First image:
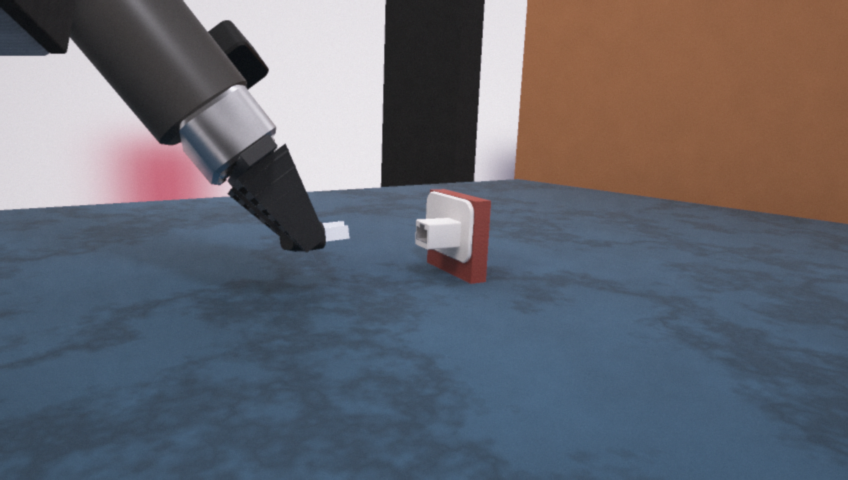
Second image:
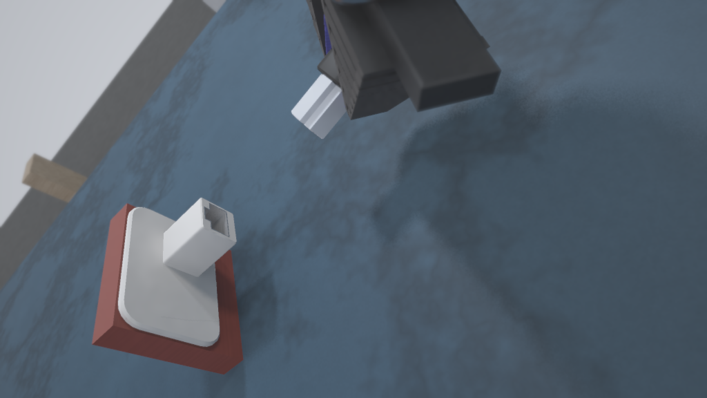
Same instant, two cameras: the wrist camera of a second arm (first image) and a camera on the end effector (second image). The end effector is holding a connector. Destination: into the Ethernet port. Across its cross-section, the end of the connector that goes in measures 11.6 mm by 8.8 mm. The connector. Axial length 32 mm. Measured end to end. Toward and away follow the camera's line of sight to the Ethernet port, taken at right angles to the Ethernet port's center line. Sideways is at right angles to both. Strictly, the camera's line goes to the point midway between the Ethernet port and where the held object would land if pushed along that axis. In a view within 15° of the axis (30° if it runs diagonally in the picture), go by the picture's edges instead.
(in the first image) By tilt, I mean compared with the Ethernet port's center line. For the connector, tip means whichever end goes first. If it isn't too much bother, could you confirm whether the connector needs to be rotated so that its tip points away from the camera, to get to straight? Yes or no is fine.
No
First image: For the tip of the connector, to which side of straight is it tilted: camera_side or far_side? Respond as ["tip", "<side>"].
["tip", "far_side"]
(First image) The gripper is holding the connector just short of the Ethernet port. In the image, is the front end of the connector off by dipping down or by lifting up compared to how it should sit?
up
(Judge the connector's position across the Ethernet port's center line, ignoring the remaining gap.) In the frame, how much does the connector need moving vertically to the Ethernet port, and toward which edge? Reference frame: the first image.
4.0 mm, toward the bottom edge
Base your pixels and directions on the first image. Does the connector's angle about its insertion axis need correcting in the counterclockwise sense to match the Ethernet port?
No.
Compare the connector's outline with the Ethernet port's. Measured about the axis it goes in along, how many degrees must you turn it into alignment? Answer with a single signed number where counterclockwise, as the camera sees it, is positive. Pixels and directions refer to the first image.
-12 degrees
